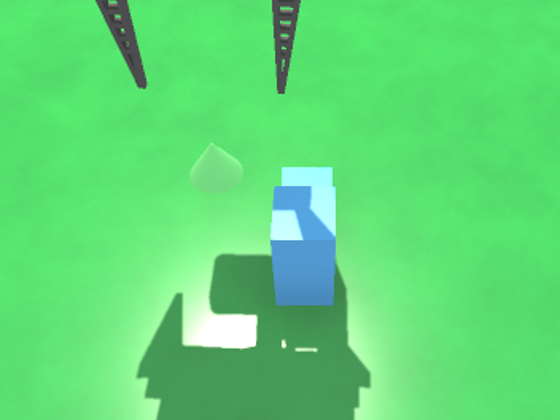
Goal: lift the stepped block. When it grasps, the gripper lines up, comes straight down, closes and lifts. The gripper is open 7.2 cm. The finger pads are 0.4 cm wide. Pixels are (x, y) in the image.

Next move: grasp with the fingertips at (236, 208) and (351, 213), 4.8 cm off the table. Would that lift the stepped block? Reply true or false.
true
